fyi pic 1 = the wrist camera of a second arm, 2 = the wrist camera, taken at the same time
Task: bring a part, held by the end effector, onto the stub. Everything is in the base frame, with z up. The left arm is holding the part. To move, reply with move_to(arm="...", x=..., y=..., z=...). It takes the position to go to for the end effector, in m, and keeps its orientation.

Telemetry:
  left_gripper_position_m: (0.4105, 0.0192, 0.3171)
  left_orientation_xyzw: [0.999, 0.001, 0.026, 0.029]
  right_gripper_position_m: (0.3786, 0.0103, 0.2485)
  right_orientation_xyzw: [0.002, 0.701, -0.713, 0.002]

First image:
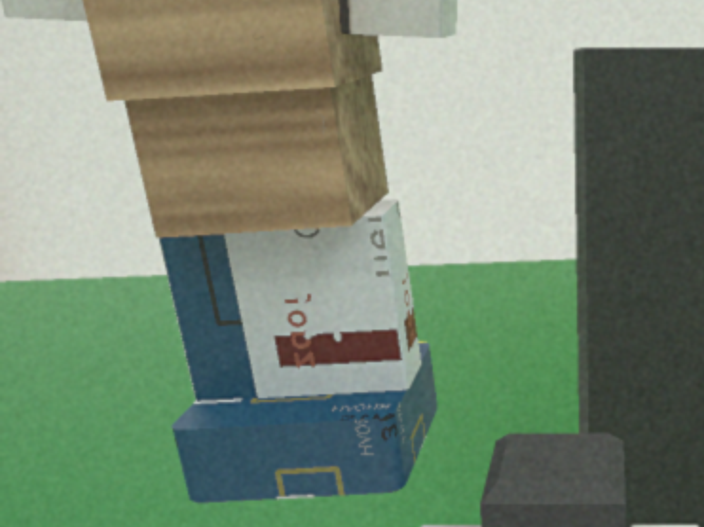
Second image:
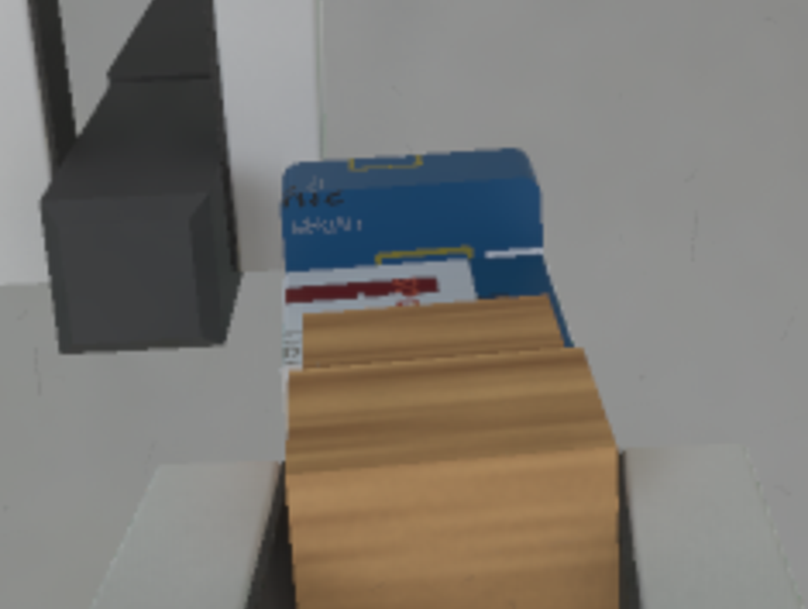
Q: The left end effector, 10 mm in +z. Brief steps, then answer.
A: Now at (0.4105, 0.0192, 0.3171)
Move by (0.0000, 0.0000, 0.0100)
x: 0.4105 + 0.0000 = 0.4105
y: 0.0192 + 0.0000 = 0.0192
z: 0.3171 + 0.0100 = 0.3271
Answer: move_to(arm="left", x=0.4105, y=0.0192, z=0.3271)
